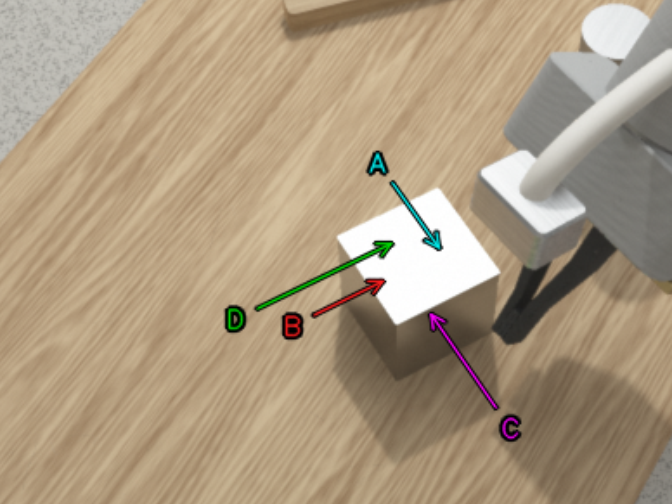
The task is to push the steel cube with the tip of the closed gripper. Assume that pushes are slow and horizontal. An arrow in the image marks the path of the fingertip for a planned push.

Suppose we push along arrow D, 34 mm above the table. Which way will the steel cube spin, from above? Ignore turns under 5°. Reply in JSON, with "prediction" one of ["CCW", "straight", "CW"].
{"prediction": "CW"}
